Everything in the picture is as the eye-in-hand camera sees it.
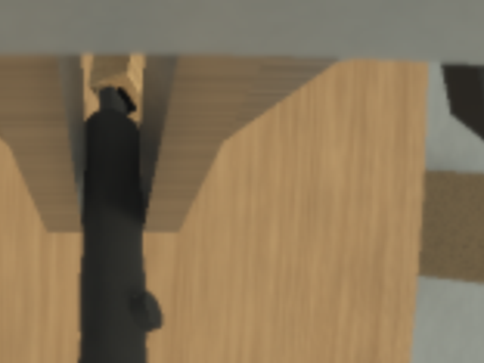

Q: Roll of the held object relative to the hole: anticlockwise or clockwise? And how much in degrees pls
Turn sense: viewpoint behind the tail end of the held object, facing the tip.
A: Hard to tell from this view: somewhere between 6° clockwise and 25° anticlockwise. I'd look again from closer, or from another side.
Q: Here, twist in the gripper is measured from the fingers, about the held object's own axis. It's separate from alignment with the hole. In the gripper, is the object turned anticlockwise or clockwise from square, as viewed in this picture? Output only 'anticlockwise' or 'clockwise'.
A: anticlockwise
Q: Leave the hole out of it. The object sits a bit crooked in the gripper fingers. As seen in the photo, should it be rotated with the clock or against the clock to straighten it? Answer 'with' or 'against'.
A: with
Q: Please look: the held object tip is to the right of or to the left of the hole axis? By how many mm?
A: 1.5 mm left
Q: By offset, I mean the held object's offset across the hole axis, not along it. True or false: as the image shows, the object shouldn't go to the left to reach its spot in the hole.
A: True
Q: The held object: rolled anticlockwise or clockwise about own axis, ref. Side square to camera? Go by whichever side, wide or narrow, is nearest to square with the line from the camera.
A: anticlockwise
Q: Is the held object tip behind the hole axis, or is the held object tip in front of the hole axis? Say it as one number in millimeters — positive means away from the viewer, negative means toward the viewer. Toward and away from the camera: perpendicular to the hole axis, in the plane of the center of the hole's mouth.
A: -1.6
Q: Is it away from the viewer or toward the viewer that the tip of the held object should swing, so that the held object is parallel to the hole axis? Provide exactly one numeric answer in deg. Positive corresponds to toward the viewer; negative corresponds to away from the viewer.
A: 4
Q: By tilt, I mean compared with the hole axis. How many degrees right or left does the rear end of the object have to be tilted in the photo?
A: 4° left.
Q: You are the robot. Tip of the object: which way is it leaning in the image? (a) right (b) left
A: b
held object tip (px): x=112, y=97
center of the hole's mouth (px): x=122, y=101
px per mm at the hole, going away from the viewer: 5.3
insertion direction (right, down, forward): [0.07, -0.73, 0.68]
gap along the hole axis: 1.4 mm
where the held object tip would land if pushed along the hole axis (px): x=113, y=91
